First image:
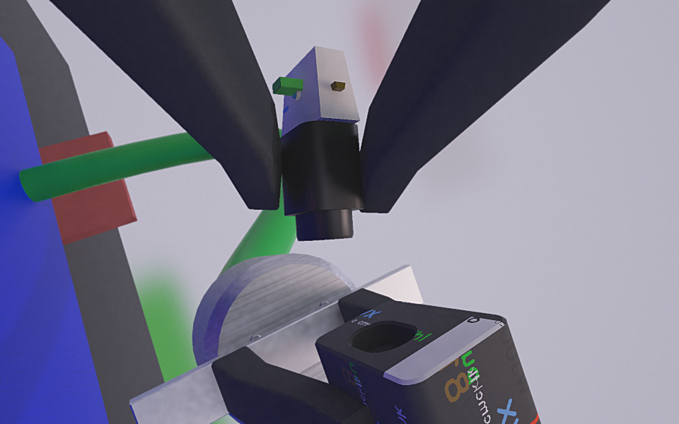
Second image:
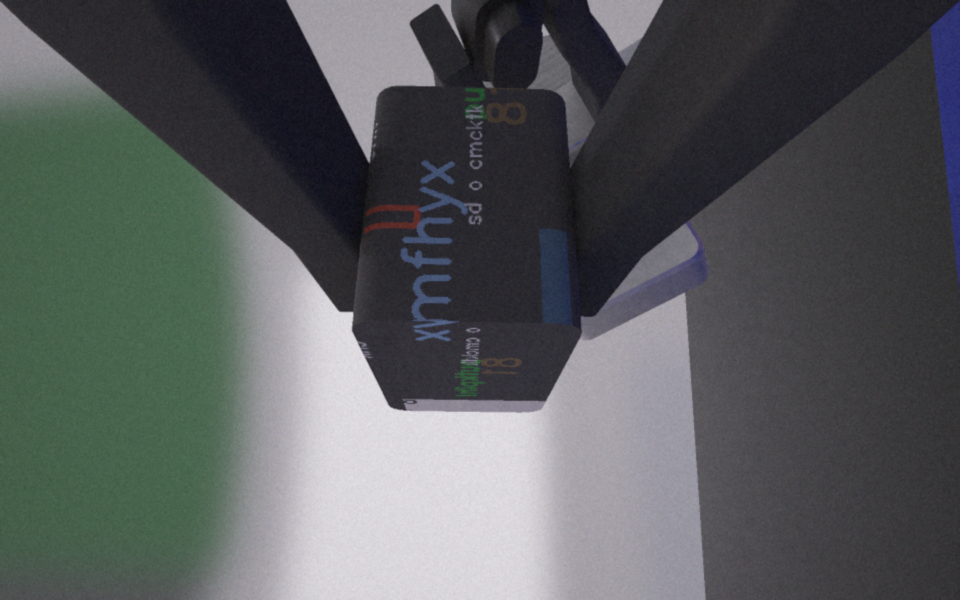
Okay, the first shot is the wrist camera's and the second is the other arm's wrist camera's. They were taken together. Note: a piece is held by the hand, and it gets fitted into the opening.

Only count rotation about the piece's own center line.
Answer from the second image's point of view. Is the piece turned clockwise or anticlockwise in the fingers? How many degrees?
Clockwise, 26°
